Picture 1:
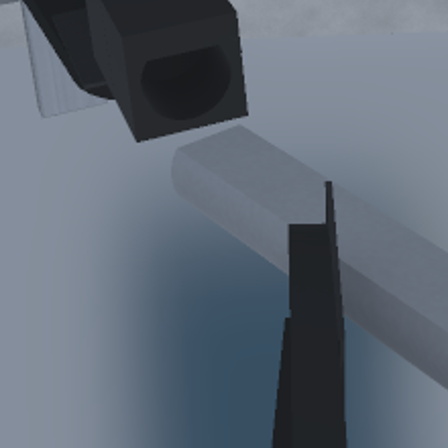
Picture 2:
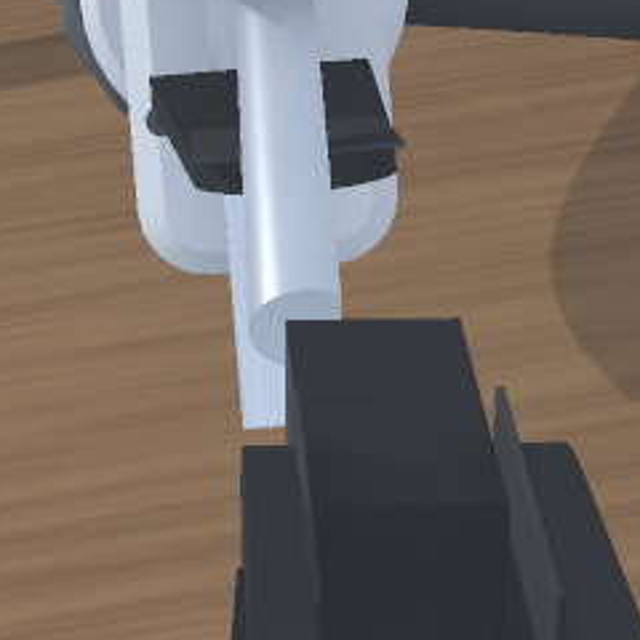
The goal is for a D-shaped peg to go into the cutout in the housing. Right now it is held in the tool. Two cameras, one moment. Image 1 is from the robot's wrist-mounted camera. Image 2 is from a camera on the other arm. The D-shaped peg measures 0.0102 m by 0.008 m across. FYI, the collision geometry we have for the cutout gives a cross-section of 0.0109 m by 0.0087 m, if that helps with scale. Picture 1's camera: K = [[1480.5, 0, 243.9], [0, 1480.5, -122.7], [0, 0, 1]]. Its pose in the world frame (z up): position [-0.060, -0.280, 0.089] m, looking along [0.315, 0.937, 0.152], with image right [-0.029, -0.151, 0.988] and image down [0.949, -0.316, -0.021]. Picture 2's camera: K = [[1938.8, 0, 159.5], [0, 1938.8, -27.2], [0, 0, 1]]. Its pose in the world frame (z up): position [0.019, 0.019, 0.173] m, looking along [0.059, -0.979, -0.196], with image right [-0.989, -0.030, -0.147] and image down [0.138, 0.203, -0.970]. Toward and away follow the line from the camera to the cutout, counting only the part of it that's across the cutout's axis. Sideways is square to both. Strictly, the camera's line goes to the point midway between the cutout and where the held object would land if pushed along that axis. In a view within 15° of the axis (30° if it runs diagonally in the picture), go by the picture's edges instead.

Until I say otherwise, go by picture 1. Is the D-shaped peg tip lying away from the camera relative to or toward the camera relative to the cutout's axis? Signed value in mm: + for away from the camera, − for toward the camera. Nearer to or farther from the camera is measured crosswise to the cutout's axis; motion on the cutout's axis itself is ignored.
4

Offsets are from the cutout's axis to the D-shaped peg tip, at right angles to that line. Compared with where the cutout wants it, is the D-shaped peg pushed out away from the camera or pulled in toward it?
Pushed out

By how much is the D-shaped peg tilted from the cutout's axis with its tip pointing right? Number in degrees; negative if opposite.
-17

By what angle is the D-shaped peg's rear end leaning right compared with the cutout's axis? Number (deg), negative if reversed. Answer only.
17

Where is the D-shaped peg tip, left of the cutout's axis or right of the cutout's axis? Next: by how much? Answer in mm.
Left, 2 mm

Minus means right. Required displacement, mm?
-2 mm

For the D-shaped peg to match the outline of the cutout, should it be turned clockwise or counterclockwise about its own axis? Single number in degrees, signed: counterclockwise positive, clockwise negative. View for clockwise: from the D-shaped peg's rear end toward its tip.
4
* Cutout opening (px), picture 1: (186, 77)
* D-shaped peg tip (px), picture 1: (210, 159)
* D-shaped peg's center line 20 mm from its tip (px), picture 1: (324, 236)
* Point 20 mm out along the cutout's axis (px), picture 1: (237, 160)
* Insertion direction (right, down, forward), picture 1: [-0.30, -0.31, 0.90]
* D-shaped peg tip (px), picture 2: (308, 329)
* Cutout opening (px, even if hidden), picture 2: (371, 394)
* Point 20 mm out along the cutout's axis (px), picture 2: (350, 271)
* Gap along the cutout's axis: 12 mm
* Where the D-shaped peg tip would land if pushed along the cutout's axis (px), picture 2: (317, 405)
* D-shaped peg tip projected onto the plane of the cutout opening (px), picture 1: (182, 112)
